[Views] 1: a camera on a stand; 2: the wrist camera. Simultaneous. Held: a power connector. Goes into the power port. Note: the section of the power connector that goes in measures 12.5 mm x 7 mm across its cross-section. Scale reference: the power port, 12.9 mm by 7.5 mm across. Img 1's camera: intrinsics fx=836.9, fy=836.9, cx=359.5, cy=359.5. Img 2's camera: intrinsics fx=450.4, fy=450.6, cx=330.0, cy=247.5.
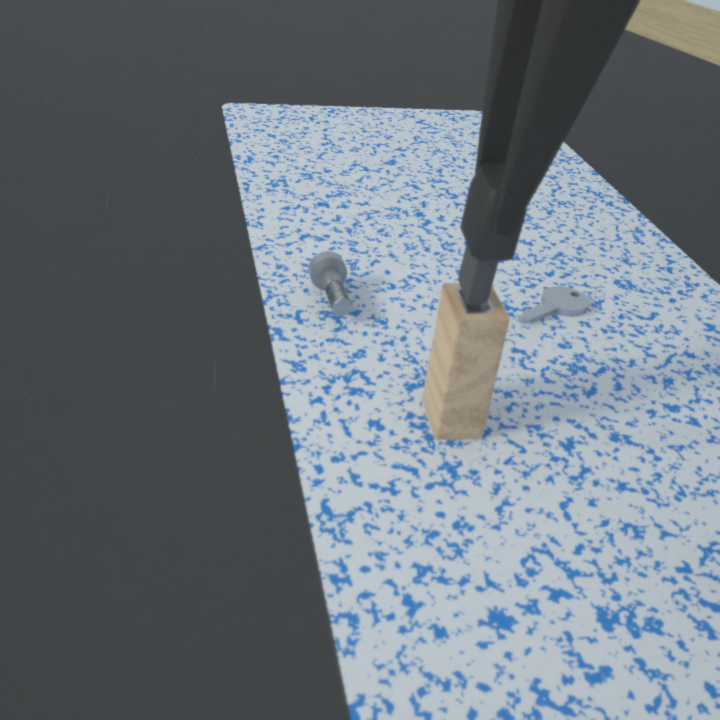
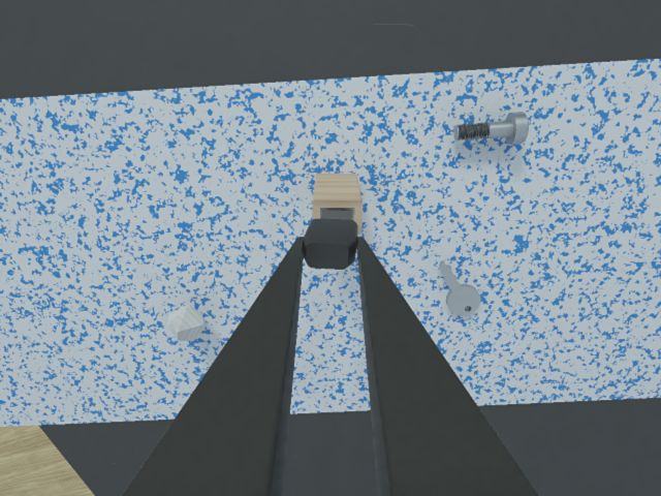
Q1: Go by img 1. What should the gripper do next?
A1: Swing the power connector's tail end 2.6° left and 6.2° farther from the camera, pivoting on its leading end. Move the power connector 1 mm right. Then push it straight in.

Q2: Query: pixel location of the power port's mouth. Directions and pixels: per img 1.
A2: (475,301)

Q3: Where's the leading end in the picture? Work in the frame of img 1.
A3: (473,292)

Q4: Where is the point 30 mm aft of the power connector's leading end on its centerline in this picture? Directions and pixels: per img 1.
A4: (495,206)

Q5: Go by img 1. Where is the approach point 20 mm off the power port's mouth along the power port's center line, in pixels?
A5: (487,241)

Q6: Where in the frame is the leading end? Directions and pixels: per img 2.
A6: (338,217)

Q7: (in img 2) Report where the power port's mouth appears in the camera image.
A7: (337,218)

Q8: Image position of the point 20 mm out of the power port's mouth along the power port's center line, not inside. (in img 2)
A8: (338,235)

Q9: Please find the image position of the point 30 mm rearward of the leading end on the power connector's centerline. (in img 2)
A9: (330,246)

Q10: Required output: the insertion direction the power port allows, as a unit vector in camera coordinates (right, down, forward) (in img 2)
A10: [0.00, -0.40, 0.91]

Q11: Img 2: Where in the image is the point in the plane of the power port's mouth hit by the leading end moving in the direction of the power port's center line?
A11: (338,215)

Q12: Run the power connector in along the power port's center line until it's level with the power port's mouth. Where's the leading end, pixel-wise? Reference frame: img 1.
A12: (471,300)
